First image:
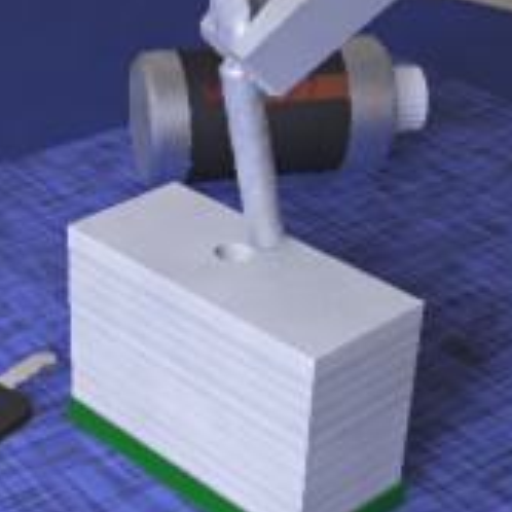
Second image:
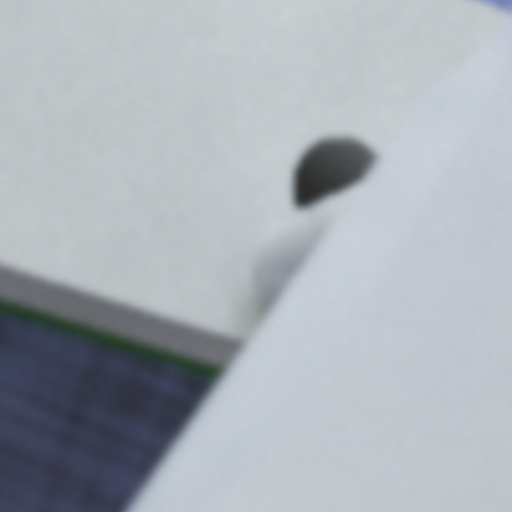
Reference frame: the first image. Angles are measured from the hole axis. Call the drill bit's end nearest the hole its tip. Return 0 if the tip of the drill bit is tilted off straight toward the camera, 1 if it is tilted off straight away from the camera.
1
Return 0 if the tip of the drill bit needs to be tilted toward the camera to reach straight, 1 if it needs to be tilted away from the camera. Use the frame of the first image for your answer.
0
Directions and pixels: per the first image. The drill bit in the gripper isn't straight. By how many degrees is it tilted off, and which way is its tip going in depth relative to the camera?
6°, tip away from the camera
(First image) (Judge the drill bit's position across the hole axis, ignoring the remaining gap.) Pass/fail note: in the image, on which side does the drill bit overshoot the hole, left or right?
Right
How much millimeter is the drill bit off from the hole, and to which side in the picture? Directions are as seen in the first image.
6.7 mm to the right
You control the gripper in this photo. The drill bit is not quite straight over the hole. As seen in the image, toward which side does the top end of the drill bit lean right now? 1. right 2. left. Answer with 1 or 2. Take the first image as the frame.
2
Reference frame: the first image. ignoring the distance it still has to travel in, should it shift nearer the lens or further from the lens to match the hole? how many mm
nearer the lens, 3.8 mm
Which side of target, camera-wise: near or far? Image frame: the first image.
Far.
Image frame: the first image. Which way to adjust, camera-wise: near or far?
Near.
